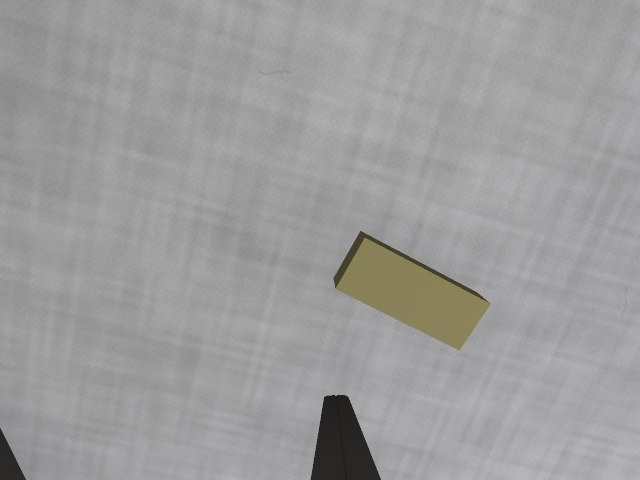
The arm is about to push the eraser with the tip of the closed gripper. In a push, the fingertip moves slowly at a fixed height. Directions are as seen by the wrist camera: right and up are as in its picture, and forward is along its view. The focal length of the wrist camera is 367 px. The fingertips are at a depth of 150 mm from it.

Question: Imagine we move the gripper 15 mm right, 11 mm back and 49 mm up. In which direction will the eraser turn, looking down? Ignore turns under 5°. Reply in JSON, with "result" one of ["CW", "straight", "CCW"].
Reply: {"result": "CW"}

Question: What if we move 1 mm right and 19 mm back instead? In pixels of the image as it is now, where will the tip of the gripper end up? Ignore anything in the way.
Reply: (340, 424)

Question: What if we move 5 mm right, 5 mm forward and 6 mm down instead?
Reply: (346, 409)
